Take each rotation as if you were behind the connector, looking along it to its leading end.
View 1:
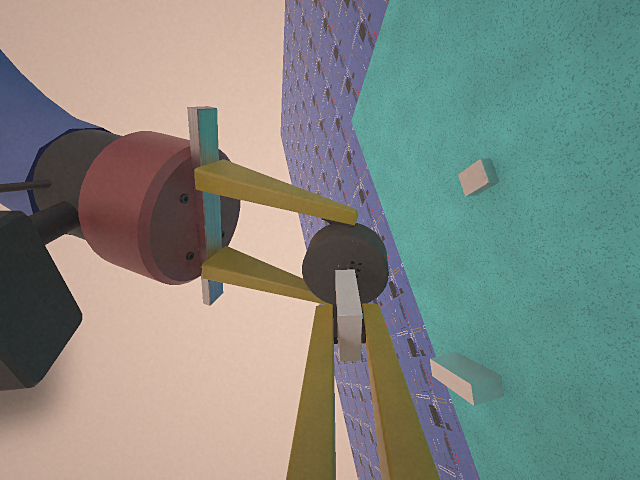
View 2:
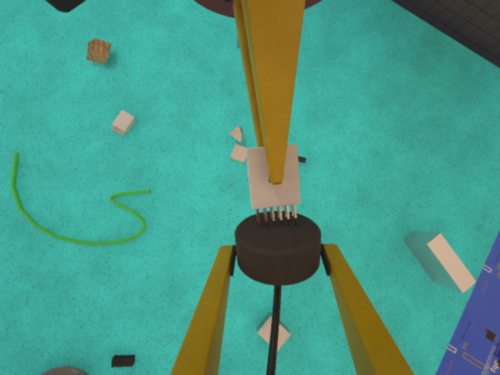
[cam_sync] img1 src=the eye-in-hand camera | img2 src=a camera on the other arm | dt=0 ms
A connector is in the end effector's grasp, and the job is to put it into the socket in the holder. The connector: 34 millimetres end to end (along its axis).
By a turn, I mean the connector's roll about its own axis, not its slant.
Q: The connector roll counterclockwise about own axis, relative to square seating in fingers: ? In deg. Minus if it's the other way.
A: 0
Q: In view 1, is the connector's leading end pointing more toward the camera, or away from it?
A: Away
